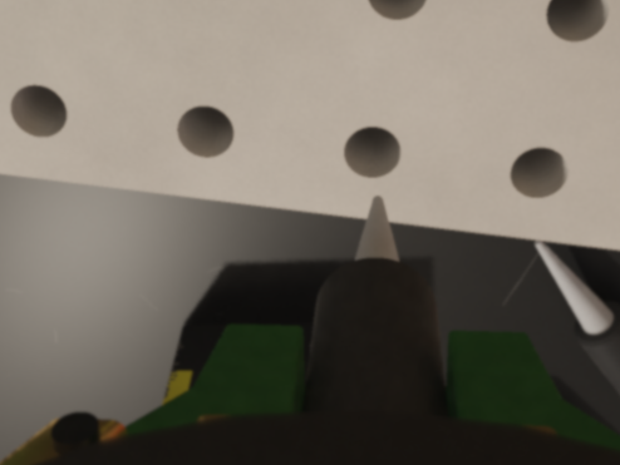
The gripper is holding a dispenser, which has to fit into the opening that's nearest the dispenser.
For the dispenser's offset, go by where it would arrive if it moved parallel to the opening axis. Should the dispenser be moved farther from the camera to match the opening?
Yes

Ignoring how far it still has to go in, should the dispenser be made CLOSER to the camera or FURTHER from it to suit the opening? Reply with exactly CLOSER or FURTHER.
FURTHER

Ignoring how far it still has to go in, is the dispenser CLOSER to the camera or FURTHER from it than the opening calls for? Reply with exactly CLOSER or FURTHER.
CLOSER

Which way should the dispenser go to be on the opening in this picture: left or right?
left

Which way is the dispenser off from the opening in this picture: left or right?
right

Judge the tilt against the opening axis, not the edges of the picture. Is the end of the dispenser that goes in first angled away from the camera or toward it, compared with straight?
away
